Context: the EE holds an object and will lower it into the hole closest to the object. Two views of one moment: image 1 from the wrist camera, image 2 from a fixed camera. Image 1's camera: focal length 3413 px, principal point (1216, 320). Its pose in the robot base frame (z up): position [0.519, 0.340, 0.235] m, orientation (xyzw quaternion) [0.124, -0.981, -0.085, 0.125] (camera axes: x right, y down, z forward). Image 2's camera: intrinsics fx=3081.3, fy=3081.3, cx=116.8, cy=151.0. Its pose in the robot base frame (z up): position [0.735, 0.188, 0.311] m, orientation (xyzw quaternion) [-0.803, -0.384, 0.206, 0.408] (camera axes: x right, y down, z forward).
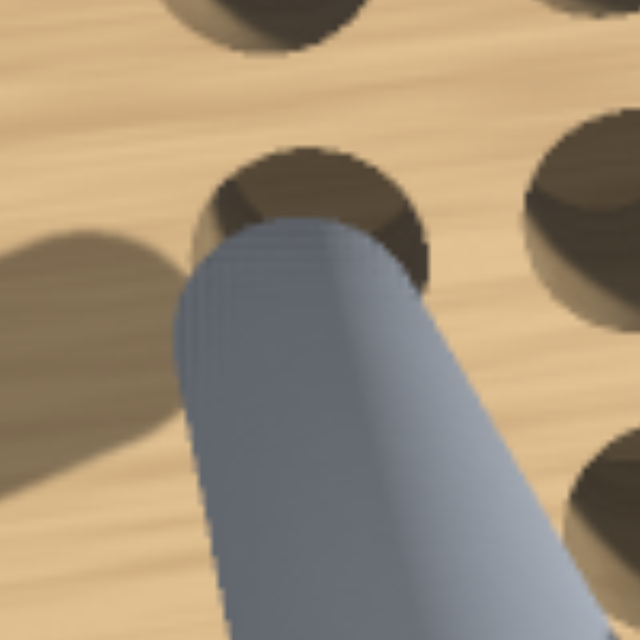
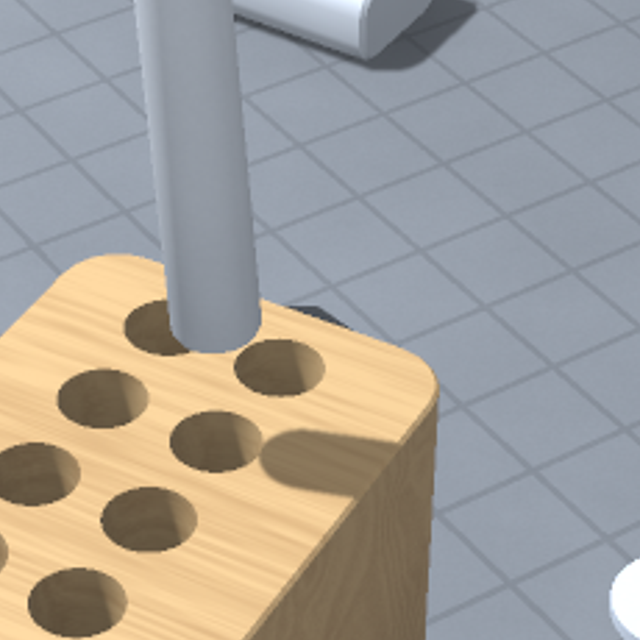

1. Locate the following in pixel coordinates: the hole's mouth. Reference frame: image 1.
(310, 262)
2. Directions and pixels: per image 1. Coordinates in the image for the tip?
(298, 333)
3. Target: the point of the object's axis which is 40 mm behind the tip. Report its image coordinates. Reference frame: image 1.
(384, 560)
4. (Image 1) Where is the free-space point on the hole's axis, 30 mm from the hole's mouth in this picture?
(290, 393)
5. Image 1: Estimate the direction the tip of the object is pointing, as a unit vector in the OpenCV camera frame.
[-0.32, -0.19, 0.93]
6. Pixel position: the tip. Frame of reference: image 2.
(217, 329)
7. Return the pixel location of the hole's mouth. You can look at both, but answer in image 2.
(216, 441)
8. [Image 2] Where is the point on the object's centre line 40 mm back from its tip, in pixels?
(187, 40)
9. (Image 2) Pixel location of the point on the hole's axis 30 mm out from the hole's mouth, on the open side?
(216, 246)
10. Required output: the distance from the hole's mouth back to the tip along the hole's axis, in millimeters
17.6 mm
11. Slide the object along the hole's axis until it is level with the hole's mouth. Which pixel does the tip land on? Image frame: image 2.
(216, 441)
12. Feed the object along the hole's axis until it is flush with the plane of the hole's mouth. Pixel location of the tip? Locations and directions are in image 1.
(309, 262)
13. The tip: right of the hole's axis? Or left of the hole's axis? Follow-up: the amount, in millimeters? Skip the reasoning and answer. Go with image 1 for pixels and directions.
Left, 0.1 mm
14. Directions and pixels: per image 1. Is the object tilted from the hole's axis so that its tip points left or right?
Left
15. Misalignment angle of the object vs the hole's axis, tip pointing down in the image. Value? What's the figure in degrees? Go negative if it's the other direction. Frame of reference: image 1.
0
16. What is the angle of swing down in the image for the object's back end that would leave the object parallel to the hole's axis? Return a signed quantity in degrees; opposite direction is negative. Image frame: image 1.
0
